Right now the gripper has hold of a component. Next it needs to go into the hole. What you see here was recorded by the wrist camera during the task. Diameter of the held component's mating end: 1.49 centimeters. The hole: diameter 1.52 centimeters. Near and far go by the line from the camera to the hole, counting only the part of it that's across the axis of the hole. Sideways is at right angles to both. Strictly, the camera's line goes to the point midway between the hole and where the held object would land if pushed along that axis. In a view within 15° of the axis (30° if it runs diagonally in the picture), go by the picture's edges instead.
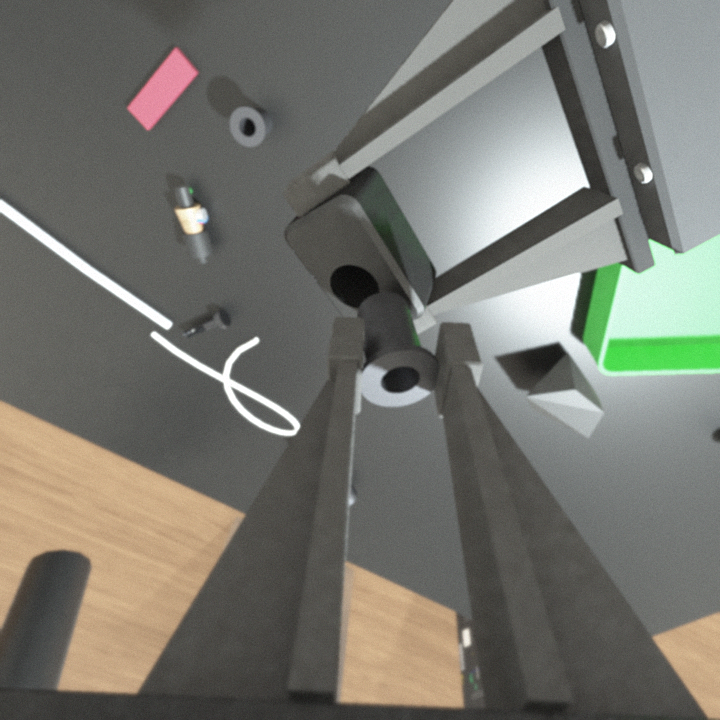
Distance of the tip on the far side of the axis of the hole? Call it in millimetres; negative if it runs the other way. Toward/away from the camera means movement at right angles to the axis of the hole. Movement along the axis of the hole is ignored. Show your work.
Tip at (383, 313), hole at (354, 287)
Gap along the axis ≈ 3.7 mm
Pushed straight in, it lands at (386, 305)
Its miss has a component of 2.0 px to the far side
Scale that way ≈ 2.67 px/mm
Offset = 2.0 / 2.67 = 0.7 mm
So: 0.7
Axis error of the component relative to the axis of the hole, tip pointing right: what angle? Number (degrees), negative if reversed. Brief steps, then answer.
Tip at (383, 313)
20 mm back along its center line: (395, 363)
If it were straight, that would be at (362, 360)
The difference has a component of 30.9 px right
At about 3.93 px/mm, that's 30.9 / 3.93 = 7.9 mm
Its back end leans asin(7.9 / 20) = 23° that way, so its tip points left
So: -23
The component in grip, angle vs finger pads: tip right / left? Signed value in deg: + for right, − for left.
-10
